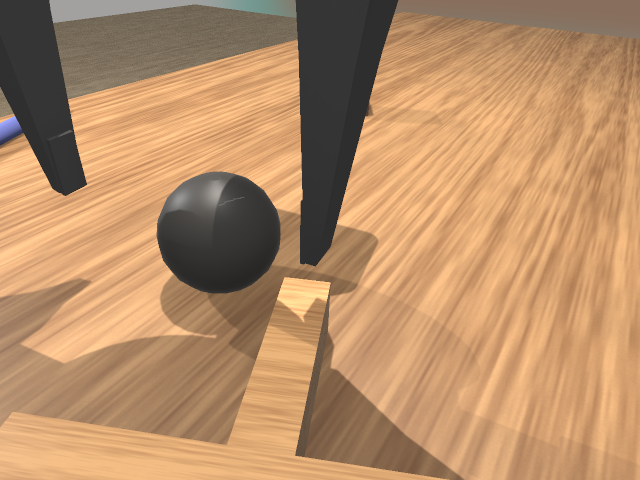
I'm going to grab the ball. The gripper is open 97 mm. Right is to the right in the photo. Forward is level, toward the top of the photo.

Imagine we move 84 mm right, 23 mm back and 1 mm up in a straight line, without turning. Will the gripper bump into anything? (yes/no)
yes
